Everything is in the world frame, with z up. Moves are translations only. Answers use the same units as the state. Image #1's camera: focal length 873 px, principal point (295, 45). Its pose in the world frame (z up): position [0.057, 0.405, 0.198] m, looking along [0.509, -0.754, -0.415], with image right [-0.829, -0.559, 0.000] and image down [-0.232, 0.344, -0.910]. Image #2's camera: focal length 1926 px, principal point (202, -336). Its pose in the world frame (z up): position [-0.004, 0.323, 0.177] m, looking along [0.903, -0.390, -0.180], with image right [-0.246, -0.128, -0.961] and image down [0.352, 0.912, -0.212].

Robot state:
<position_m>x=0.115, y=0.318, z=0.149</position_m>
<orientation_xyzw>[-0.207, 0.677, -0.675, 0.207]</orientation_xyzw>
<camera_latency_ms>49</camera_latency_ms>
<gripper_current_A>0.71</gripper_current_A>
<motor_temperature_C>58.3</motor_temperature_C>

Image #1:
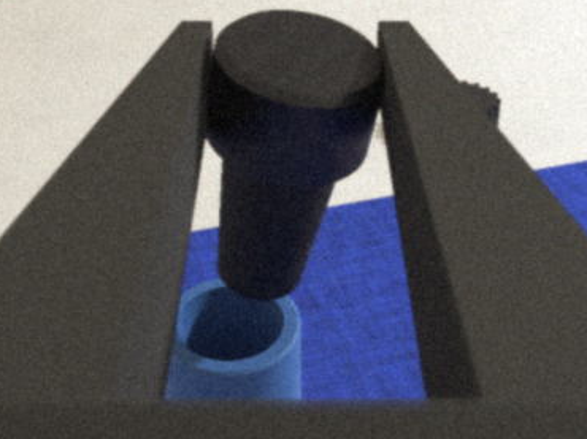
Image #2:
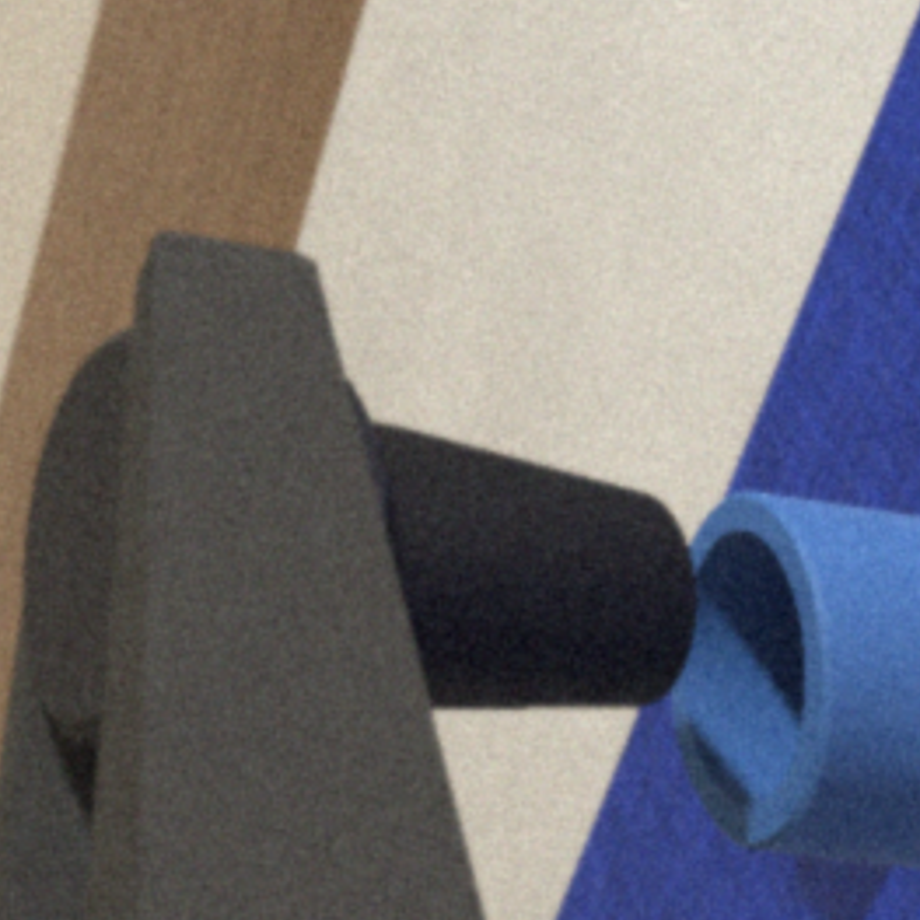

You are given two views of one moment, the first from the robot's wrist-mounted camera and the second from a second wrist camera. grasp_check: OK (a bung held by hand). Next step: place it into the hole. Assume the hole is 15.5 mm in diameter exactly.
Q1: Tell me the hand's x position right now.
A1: 0.115

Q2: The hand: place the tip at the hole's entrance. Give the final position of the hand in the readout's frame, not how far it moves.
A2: x=0.118, y=0.321, z=0.140
